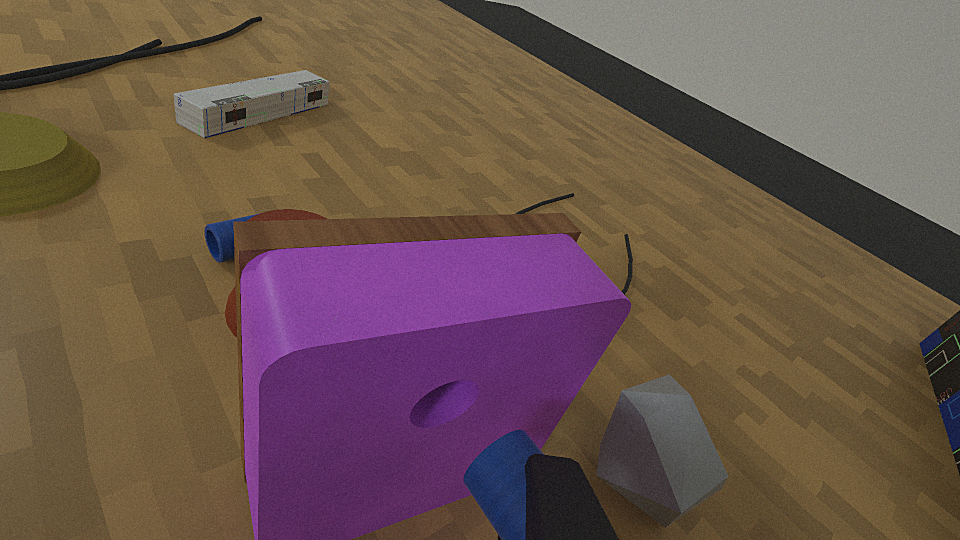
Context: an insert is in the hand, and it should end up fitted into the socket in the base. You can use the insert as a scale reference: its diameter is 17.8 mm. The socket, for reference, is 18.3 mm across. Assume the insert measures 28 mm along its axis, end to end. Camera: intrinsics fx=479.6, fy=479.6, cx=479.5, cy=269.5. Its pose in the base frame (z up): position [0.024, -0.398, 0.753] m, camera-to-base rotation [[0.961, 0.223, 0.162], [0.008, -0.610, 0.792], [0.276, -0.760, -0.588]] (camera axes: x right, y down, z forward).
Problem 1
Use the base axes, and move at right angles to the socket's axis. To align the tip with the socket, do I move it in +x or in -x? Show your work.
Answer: Move right ≈ -5.1 mm, along [0.78, 0.40, 0.48]
Move away from the camera ≈ -2.4 mm, along [0.42, 0.22, -0.88]
x: -5.1 × 0.78 + -2.4 × 0.42 = -5.0 mm
Answer: -x
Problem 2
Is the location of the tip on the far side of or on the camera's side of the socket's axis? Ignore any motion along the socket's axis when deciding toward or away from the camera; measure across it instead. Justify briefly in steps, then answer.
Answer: Tip at (495, 457), socket at (445, 404)
Gap along the axis ≈ 16.5 mm
Pushed straight in, it lands at (465, 398)
Its miss has a component of 4.5 px away from the camera
Scale that way ≈ 1.9 px/mm
Offset = 4.5 / 1.9 = 2.4 mm
Answer: far side
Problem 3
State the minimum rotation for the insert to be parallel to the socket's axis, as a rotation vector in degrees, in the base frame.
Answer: [3, 2, -9]
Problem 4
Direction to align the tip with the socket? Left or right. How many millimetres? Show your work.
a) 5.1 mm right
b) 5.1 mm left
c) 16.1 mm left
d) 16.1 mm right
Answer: Tip at (495, 457), socket at (445, 404)
Gap along the axis ≈ 16.5 mm
Pushed straight in, it lands at (465, 398)
Its miss has a component of 21.1 px right
Scale that way ≈ 4.11 px/mm
Offset = 21.1 / 4.11 = 5.1 mm
Answer: b
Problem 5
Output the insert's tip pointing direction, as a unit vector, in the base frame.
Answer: [-0.59, 0.81, -0.06]
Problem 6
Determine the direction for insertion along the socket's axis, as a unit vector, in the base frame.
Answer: [-0.46, 0.89, 0.00]
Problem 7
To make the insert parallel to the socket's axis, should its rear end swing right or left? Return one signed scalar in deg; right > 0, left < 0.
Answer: -9
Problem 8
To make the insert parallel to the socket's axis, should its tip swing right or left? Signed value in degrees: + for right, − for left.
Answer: +9
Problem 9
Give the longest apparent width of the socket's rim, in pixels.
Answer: 76
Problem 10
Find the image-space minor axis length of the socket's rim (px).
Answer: 35
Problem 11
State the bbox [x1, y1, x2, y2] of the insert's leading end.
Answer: [463, 429, 526, 485]
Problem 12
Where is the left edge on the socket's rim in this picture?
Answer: (411, 422)
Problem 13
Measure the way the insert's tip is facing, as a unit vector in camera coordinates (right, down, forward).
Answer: [-0.57, -0.58, 0.58]
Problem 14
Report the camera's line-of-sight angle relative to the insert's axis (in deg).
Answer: 72
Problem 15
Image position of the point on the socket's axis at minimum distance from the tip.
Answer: (473, 465)
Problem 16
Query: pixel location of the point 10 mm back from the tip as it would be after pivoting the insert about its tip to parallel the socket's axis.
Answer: (516, 499)
